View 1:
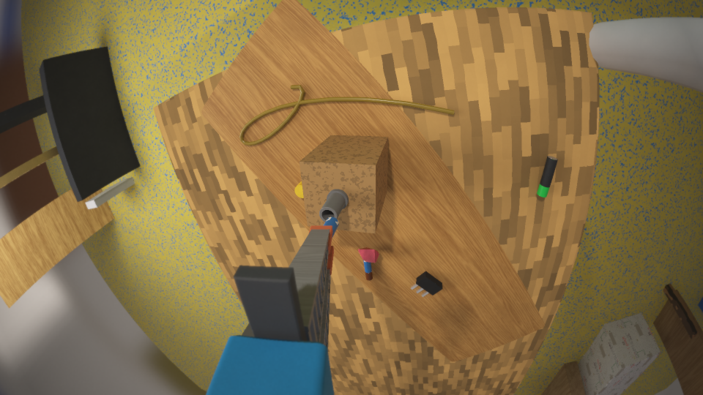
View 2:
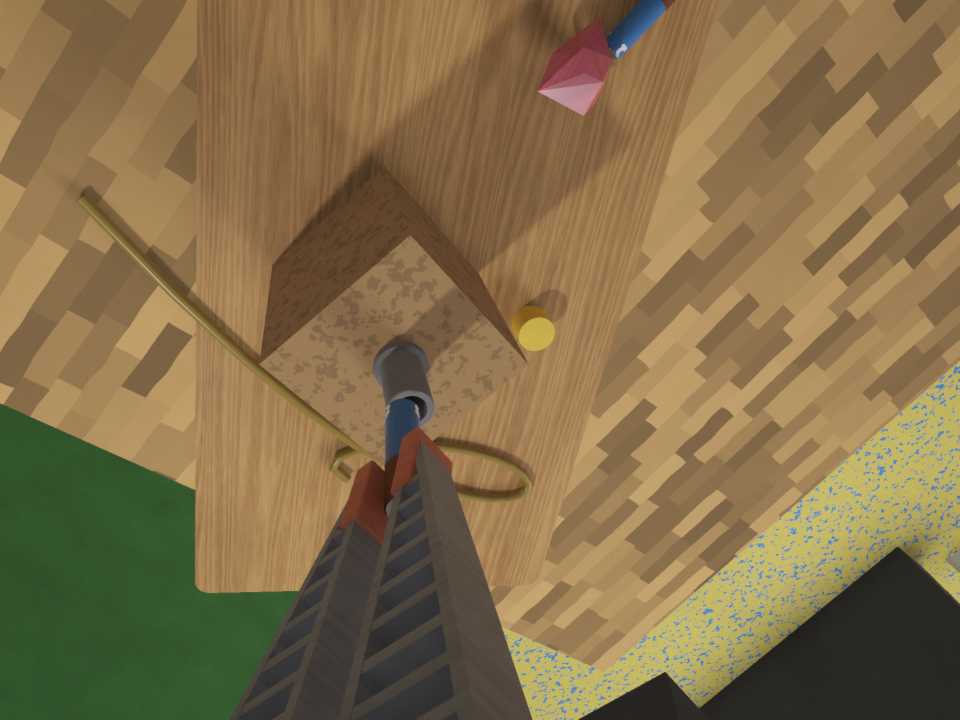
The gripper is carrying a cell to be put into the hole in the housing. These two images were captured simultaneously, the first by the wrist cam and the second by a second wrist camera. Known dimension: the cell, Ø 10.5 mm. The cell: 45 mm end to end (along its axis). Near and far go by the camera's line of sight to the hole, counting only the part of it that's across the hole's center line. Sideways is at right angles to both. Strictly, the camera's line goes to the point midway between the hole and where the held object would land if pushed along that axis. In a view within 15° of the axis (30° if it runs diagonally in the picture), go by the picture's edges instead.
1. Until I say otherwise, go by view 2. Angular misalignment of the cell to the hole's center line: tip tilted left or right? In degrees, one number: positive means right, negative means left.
6

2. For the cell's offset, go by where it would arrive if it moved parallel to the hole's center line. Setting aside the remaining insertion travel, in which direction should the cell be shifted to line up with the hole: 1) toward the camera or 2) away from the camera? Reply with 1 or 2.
2

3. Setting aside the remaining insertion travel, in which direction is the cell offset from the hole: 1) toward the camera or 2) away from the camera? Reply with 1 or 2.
1

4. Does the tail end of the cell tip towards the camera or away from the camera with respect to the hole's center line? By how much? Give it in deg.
0°

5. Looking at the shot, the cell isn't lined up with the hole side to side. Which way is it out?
Left

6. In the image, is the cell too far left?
Yes
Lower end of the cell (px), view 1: [332, 222]
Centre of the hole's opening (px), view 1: [328, 215]
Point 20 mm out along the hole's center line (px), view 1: [320, 228]
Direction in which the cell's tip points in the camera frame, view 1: [0.19, -0.38, 0.91]
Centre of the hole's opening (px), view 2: [410, 410]
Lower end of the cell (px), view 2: [402, 411]
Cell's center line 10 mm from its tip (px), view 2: [402, 430]
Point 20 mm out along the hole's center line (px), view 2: [419, 446]
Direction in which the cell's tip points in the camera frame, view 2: [-0.11, -0.51, 0.85]
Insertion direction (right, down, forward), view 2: [-0.21, -0.48, 0.85]
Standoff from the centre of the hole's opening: 9 mm
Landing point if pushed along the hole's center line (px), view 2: [399, 397]
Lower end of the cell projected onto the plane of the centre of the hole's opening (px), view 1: [335, 217]
